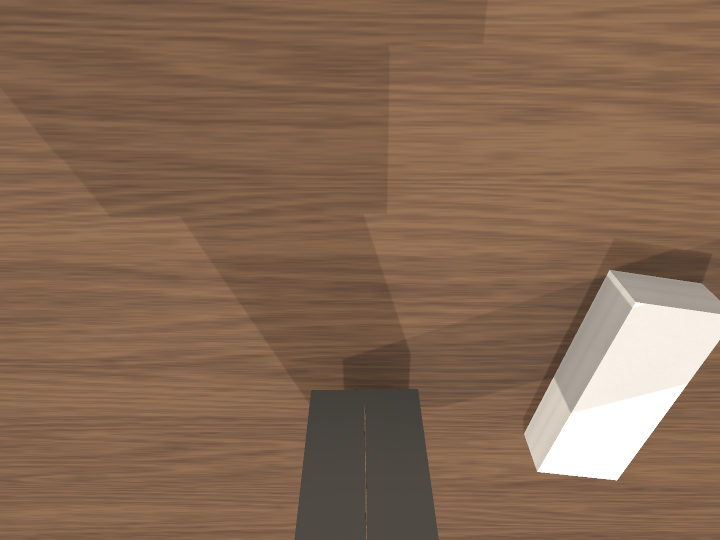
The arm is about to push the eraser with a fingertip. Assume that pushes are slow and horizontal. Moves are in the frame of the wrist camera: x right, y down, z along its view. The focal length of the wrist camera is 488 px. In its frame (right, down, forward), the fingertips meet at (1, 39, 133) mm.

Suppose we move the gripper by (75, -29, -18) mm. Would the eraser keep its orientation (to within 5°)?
No.

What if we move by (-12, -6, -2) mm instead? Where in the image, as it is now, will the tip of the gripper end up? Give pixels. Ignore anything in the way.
(318, 395)
